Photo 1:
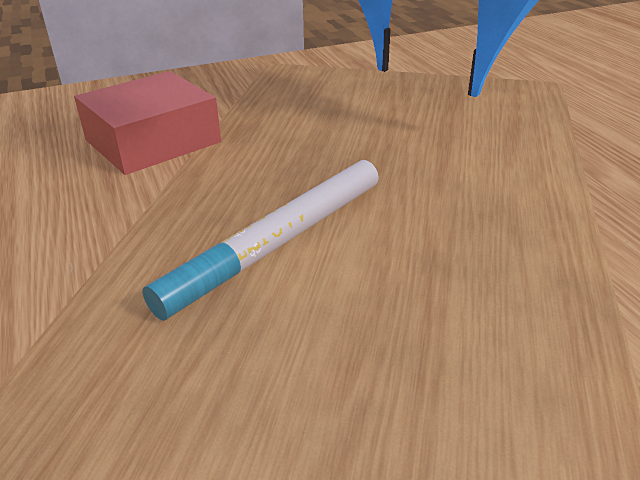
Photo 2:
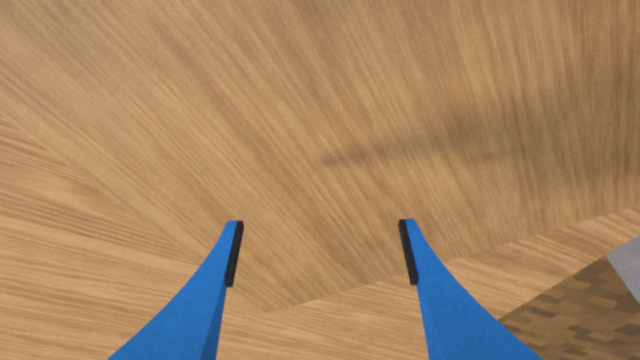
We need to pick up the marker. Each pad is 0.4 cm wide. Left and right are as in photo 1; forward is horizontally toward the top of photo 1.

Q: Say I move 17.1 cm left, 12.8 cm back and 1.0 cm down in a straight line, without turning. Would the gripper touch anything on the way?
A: No
